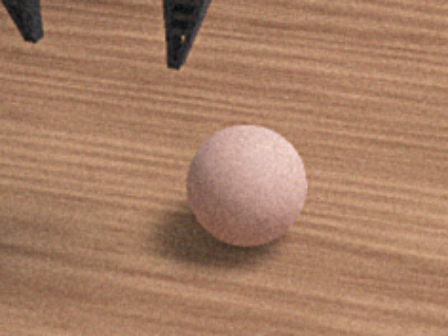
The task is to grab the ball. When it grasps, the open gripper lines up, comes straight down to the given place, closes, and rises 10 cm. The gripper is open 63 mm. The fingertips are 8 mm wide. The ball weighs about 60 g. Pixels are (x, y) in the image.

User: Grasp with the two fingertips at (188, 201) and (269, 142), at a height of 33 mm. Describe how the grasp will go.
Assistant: It's held firmly, and lifts cleanly.
